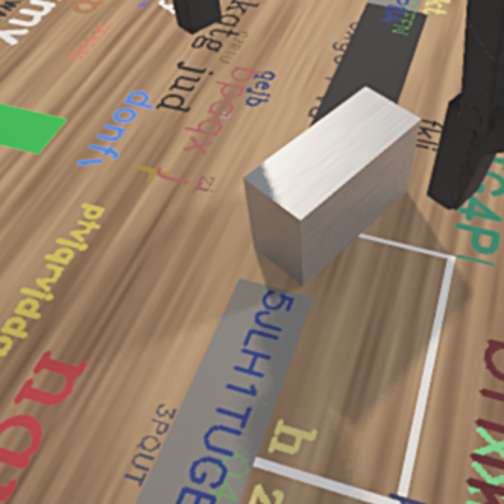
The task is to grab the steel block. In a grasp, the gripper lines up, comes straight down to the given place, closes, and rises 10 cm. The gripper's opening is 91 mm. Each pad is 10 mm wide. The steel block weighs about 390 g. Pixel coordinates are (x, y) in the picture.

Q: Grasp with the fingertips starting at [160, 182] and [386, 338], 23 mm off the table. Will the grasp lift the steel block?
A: No
